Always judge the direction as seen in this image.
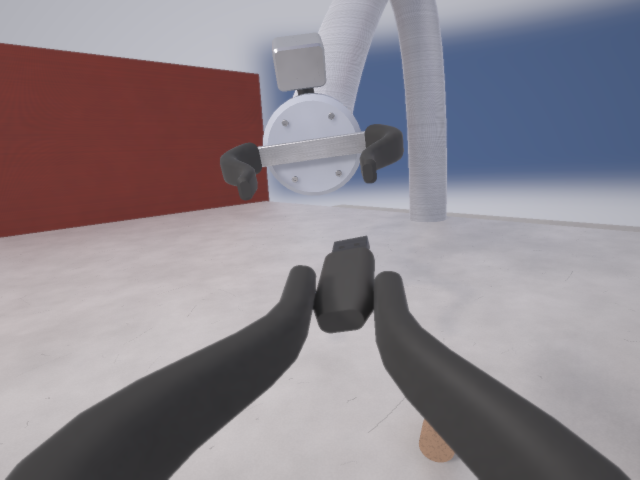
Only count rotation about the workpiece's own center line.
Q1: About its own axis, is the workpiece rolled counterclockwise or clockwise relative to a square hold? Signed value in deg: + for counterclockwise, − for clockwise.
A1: 17
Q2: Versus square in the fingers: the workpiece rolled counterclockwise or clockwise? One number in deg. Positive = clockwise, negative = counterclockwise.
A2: -17
